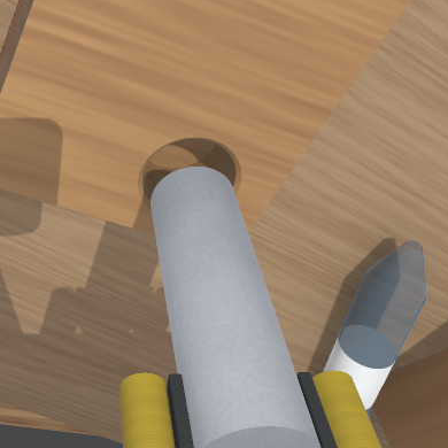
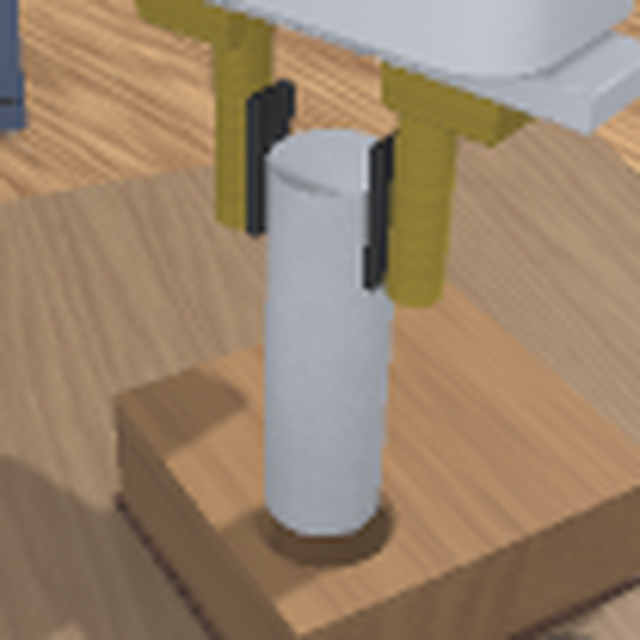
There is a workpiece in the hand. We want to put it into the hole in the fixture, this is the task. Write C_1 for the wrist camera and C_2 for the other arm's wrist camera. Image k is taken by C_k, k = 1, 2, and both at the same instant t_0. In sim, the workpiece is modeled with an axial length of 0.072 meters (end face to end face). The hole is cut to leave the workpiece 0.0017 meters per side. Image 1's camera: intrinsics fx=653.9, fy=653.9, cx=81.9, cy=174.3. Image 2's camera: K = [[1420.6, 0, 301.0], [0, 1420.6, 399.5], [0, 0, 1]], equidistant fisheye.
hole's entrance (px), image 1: [189, 181]

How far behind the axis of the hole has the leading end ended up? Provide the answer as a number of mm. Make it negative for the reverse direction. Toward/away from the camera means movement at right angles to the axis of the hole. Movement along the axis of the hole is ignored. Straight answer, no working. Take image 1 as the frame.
1.2
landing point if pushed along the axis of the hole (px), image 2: [321, 521]
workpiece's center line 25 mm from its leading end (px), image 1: [209, 268]
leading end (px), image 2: [322, 496]
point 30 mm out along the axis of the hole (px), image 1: [209, 259]
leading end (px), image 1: [192, 200]
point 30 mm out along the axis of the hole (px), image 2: [331, 395]
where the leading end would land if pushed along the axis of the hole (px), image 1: [188, 185]
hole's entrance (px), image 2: [326, 517]

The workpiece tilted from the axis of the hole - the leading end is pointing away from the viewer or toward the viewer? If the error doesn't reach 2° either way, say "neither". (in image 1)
neither

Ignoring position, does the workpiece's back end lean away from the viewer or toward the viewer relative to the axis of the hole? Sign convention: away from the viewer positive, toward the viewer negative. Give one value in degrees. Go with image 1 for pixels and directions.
0

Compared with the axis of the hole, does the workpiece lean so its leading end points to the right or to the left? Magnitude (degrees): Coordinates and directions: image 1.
0°
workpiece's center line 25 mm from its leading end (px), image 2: [326, 392]
